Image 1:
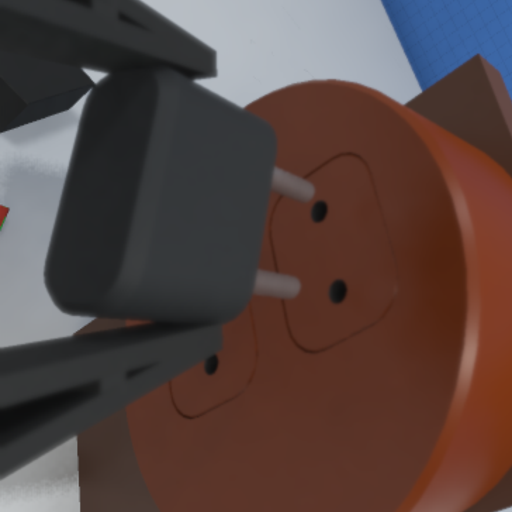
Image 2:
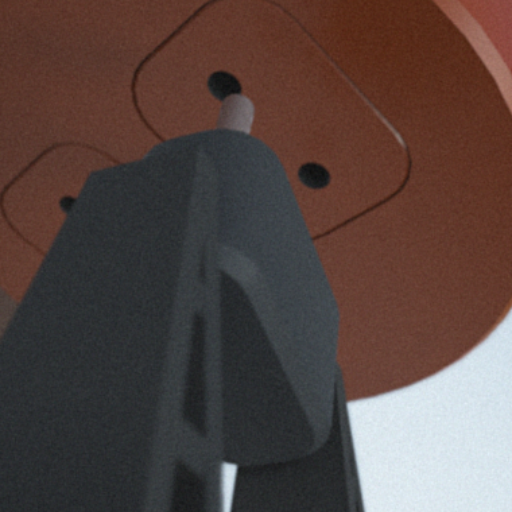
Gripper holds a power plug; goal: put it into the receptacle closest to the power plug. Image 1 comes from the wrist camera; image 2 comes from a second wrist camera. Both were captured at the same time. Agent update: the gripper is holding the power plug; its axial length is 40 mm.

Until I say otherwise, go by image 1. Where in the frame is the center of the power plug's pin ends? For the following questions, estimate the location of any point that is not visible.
[299, 239]
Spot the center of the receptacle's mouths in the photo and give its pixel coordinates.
[328, 250]
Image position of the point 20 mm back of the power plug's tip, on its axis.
[219, 215]
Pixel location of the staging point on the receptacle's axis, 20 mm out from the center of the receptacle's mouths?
[246, 234]
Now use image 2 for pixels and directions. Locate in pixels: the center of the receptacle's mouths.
[270, 133]
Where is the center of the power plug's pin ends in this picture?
[262, 166]
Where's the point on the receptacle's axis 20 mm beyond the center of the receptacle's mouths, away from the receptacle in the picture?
[234, 223]
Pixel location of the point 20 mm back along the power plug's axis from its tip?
[243, 258]
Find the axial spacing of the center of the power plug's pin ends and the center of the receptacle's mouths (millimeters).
9.1
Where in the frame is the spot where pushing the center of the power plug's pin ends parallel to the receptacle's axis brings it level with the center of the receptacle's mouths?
[278, 127]
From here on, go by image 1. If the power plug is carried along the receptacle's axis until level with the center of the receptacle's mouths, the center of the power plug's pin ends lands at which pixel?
[333, 246]
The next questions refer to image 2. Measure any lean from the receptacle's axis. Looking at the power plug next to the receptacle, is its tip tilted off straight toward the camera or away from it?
Its tip is tilted off away from the camera.
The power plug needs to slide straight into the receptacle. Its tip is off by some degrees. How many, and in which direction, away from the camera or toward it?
7 degrees, away from the camera.
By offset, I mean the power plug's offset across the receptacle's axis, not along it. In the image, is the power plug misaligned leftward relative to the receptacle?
No
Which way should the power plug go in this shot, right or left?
It should go left.
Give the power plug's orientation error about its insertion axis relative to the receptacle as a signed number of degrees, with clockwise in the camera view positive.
25°
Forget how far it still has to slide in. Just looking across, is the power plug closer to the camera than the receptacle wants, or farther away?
closer
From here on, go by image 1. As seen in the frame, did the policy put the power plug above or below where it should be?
Above
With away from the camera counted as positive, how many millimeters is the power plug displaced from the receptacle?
-1.3 mm
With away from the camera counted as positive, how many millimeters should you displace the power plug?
1.3 mm
